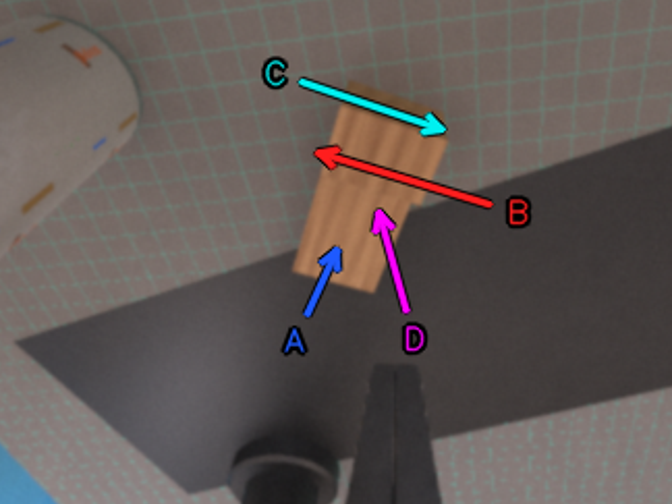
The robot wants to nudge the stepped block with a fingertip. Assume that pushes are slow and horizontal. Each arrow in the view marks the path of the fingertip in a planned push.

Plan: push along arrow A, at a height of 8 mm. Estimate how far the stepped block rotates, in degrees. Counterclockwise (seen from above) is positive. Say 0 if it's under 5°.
0
